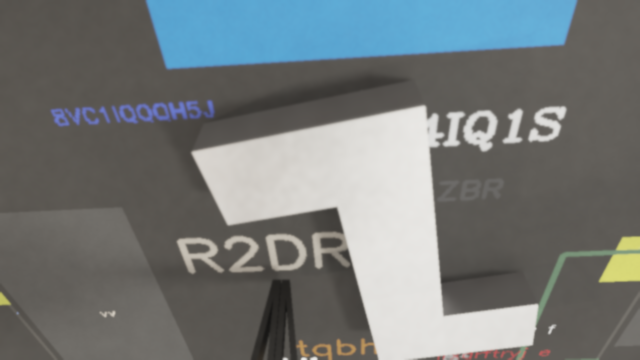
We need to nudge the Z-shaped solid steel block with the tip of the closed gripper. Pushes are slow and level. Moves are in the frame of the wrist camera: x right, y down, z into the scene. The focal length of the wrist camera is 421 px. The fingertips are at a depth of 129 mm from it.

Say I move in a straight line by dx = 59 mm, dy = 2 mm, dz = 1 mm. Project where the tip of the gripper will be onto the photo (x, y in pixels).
(472, 291)

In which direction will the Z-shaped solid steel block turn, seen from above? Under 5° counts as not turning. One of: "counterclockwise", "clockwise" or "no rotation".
counterclockwise
